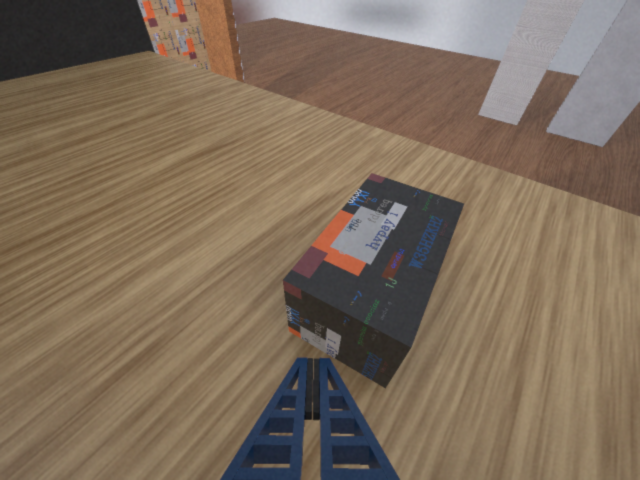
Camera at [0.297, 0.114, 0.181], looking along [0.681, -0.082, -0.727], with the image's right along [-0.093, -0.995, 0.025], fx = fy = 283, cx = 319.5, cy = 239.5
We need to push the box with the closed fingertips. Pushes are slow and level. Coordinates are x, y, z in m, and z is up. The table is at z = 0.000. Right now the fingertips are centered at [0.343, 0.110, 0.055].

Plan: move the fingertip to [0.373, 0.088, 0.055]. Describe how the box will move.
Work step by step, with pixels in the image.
The push goes from [313, 361] to [350, 298].
In the image, it goes mostly up.
The center of mass is at [377, 266]. Projected to the push's height, it's at [384, 241].
The push's line passes through the center of mass.
Pushing up, through the center of mass, slides it with almost no turn.
Answer: It slides along with almost no turn.

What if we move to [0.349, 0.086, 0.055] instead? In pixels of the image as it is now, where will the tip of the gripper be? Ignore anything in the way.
[363, 342]

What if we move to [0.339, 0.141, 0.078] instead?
[226, 354]

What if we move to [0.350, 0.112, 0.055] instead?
[307, 346]

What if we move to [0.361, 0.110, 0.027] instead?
[310, 347]
